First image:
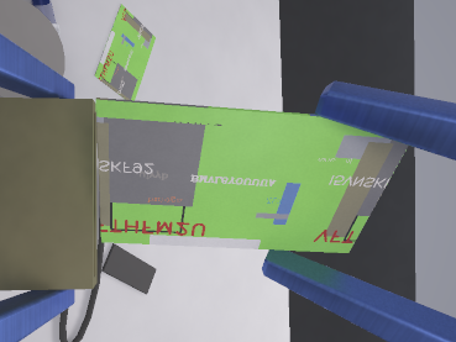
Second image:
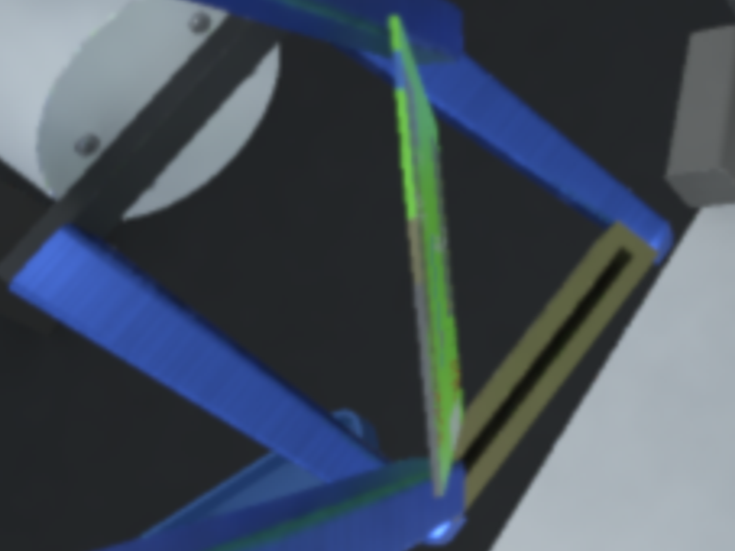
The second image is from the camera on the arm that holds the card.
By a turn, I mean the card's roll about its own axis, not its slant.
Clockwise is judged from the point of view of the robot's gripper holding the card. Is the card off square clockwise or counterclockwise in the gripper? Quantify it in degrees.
Counterclockwise, 5°
